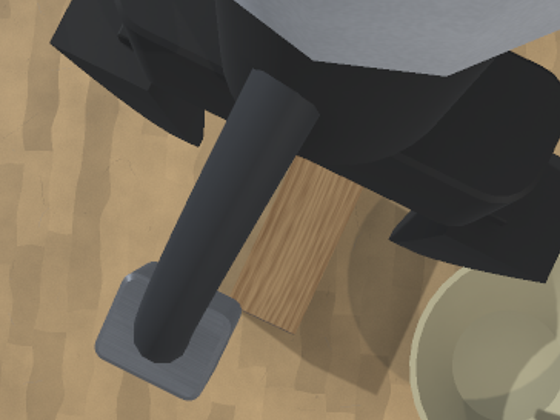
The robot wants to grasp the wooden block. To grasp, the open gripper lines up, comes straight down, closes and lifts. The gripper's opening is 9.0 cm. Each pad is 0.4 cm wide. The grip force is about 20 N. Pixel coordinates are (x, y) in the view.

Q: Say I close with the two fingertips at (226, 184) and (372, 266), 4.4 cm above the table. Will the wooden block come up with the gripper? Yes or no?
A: No
